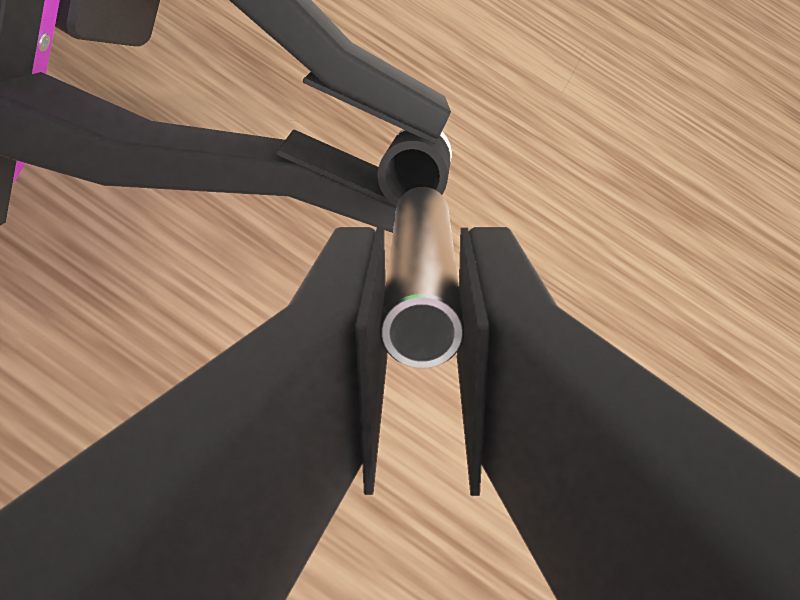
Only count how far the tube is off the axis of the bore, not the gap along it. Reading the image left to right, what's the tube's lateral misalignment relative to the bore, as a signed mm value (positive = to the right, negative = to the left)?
+4.6 mm
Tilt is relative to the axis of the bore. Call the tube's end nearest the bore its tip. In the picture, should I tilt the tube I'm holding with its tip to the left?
No
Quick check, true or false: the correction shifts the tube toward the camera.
True
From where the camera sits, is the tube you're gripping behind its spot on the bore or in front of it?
Behind
